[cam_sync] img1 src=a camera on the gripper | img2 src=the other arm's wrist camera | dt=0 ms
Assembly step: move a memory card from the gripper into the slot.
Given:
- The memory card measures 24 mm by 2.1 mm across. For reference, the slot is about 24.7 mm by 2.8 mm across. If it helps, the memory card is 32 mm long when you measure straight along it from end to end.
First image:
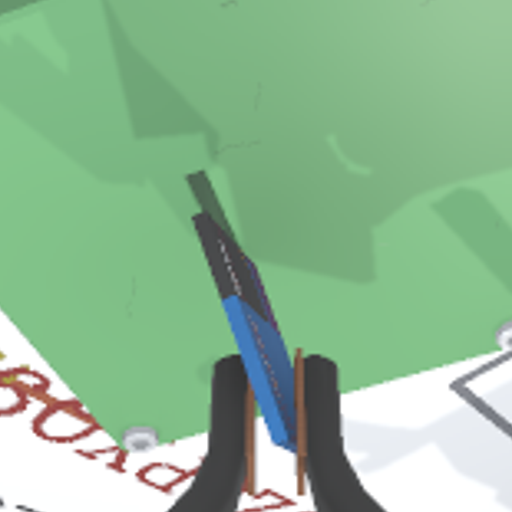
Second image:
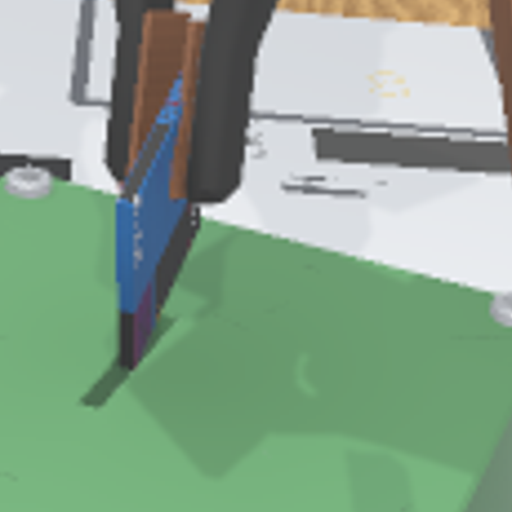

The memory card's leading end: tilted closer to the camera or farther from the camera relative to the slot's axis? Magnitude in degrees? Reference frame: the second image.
farther, 23°
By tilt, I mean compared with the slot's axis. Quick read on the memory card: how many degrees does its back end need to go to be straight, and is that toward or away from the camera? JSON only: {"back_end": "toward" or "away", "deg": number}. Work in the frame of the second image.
{"back_end": "away", "deg": 23}
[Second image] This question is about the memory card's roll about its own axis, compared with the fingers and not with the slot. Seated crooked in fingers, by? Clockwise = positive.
-15°
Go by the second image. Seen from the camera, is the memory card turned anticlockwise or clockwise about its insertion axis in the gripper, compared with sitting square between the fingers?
Anticlockwise
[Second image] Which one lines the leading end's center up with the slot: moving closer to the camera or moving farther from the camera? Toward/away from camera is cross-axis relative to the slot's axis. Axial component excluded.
closer
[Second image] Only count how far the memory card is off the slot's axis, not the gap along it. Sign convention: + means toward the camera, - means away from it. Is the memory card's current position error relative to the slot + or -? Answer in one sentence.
The error is -.
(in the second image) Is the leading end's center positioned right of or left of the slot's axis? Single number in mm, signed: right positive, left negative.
+3
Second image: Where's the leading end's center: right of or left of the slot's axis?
right
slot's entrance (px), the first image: [223, 235]
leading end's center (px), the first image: [226, 242]
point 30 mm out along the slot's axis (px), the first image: [249, 397]
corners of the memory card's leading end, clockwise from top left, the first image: [191, 216], [205, 209], [255, 264], [243, 269]
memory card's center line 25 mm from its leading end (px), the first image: [284, 405]
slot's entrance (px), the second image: [130, 357]
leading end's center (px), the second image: [159, 296]
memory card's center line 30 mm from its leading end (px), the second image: [162, 137]
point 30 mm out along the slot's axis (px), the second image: [147, 141]
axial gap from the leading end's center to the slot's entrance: 7 mm
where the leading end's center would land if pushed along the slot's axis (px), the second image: [156, 341]
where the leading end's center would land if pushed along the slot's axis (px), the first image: [220, 208]
